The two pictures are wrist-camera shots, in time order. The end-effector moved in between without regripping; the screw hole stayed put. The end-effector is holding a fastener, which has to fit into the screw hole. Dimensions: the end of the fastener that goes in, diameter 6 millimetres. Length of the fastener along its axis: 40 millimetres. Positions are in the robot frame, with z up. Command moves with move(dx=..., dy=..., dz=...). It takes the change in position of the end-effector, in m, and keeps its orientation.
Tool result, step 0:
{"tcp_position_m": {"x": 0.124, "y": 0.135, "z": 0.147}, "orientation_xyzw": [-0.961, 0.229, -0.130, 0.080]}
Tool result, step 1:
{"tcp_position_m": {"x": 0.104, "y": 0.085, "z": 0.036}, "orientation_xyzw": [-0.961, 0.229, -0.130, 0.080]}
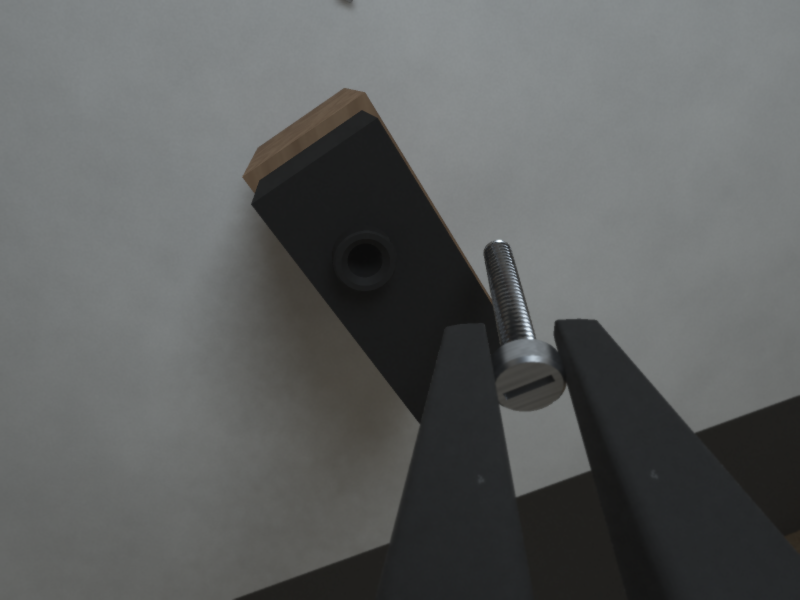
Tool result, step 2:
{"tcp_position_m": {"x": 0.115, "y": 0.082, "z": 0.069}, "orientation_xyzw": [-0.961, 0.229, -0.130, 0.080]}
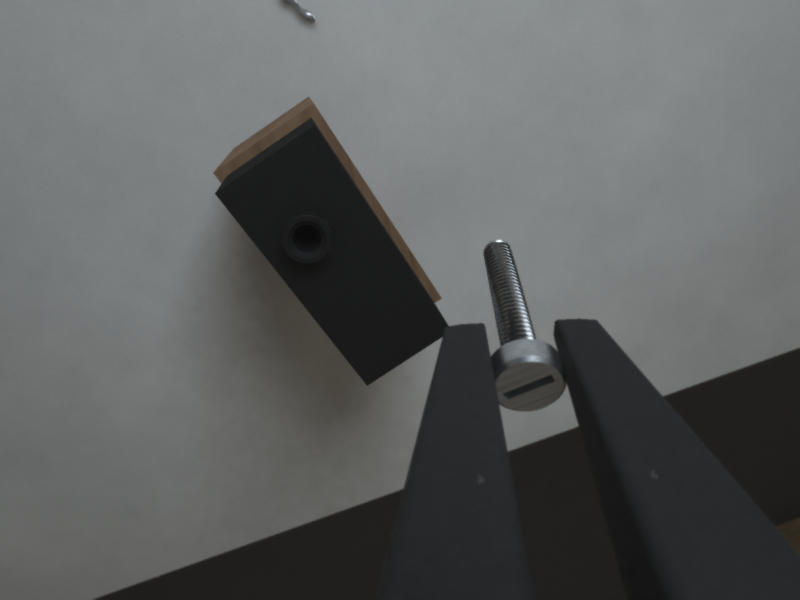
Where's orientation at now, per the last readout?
[-0.961, 0.229, -0.130, 0.080]
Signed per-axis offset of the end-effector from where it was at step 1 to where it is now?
{"x": 0.011, "y": -0.003, "z": 0.033}
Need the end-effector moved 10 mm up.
move(dx=0.000, dy=0.000, dz=0.010)
